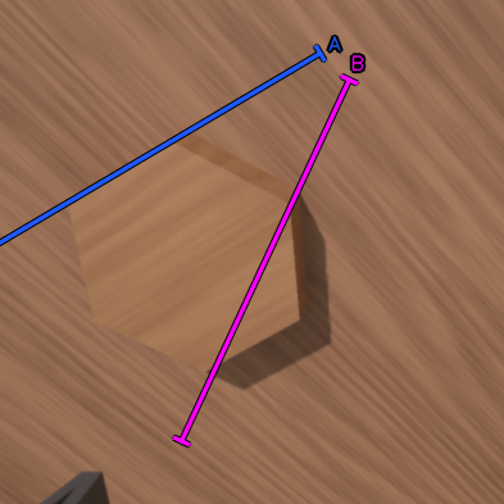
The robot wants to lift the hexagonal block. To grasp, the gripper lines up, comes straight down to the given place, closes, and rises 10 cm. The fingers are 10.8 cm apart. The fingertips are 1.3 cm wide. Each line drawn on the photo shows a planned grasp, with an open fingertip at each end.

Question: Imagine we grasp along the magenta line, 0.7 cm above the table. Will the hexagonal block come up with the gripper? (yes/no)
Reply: yes
